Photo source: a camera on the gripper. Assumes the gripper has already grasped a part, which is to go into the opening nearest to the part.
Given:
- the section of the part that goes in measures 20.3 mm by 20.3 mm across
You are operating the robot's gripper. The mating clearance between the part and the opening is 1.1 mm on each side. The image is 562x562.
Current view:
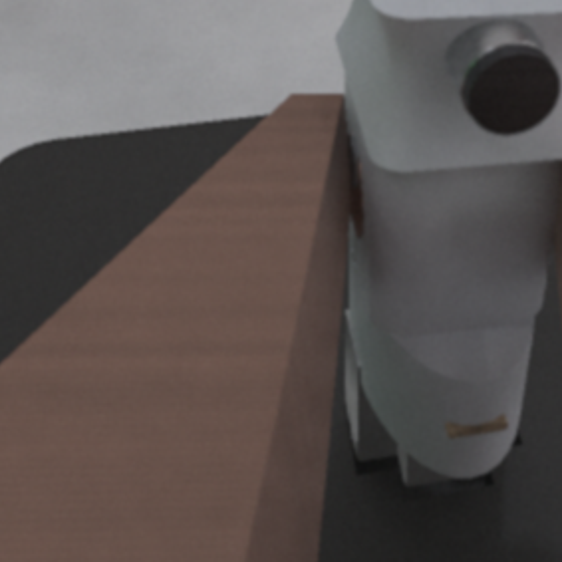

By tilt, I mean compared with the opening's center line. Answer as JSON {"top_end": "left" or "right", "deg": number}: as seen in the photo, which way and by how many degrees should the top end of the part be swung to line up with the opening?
{"top_end": "left", "deg": 4}
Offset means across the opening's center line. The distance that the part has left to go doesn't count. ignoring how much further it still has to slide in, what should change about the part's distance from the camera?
make it farther
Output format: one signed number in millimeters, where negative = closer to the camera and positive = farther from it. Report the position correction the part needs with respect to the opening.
2
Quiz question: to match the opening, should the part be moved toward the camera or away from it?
Away from it
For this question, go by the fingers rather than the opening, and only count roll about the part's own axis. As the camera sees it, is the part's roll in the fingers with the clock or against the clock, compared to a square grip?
against the clock
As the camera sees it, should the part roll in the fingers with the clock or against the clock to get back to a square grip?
with the clock
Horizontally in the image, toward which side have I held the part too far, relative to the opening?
The left.
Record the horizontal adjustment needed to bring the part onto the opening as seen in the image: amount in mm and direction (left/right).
1 mm right
